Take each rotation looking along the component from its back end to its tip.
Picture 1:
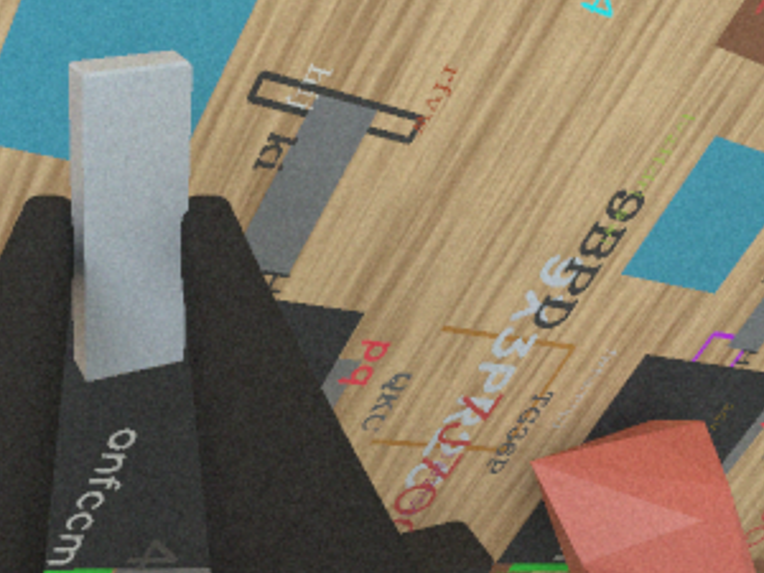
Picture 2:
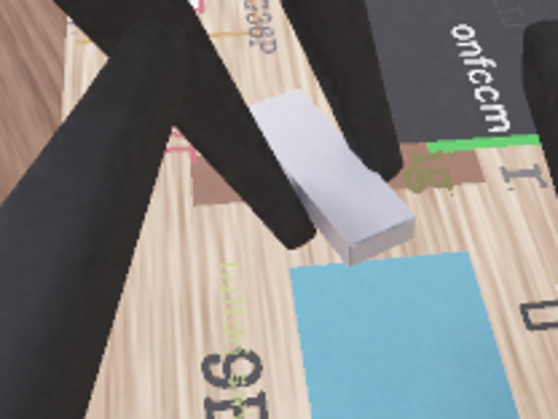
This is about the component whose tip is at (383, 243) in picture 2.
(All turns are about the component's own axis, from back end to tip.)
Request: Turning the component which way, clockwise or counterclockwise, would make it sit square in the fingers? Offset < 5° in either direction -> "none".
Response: Clockwise

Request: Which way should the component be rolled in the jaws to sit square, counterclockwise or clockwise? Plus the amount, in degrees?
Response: Clockwise, 20°
